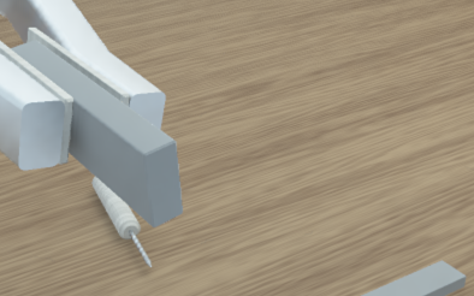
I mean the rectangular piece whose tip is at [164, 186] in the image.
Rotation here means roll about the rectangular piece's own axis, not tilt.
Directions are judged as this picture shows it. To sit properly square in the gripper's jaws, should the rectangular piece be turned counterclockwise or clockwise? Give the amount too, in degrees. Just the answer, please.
Clockwise, 17.2°
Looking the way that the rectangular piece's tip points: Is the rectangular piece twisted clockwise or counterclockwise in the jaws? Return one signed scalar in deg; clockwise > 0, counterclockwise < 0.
17.2
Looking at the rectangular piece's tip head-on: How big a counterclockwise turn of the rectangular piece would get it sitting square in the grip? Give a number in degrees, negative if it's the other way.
-17.2
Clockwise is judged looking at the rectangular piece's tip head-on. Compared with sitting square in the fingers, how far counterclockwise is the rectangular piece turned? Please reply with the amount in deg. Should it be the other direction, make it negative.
17.2
